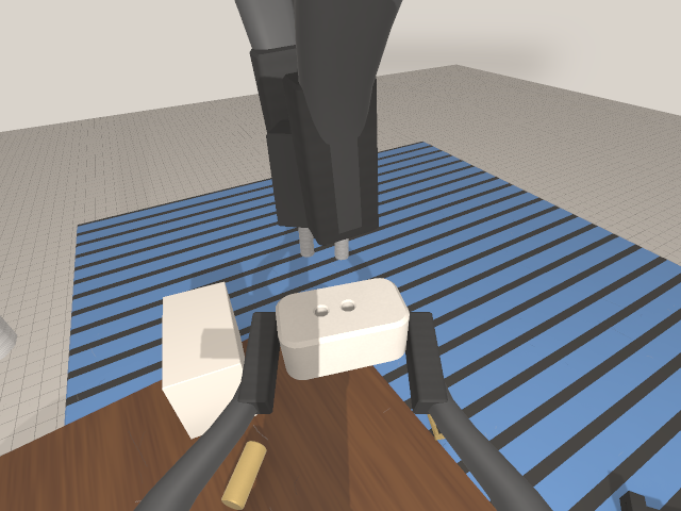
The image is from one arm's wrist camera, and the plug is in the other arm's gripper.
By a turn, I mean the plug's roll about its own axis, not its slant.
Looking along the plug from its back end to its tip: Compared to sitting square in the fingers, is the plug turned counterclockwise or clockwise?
Clockwise
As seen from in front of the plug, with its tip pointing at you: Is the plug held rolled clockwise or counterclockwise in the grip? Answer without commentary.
Counterclockwise
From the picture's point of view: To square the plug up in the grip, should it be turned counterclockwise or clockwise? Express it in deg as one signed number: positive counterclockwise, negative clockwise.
31
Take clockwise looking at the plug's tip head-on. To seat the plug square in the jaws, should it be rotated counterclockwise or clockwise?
Clockwise
